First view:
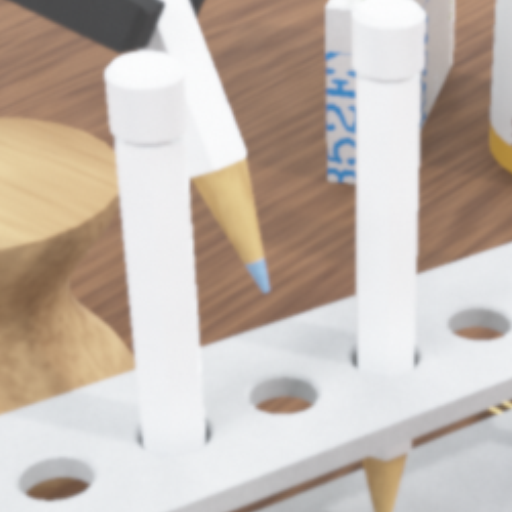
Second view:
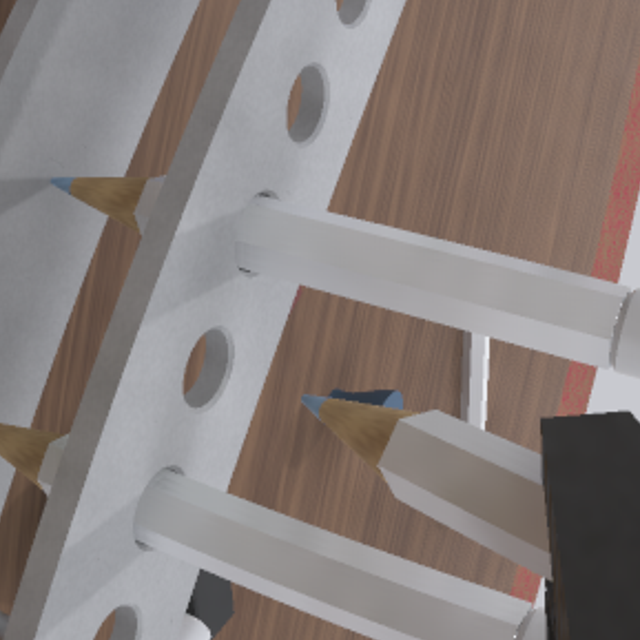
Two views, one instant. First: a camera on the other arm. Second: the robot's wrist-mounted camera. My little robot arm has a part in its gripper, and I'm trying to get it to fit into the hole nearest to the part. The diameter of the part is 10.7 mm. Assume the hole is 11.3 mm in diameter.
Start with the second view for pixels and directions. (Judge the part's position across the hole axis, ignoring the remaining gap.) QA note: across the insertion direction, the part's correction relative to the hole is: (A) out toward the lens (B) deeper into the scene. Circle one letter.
B
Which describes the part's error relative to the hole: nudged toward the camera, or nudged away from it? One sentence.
It's nudged toward the camera.
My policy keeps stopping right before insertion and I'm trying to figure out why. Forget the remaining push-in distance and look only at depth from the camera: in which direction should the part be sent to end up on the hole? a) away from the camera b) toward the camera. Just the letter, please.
a
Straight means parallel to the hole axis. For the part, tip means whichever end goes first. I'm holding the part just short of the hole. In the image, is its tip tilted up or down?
Up
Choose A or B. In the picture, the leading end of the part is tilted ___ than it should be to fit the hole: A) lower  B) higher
B
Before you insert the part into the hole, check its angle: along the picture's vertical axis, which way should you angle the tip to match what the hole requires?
Down
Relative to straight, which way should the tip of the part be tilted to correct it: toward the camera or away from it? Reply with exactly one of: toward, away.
toward
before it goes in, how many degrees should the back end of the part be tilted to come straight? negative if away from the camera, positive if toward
-26°
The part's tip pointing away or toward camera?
away
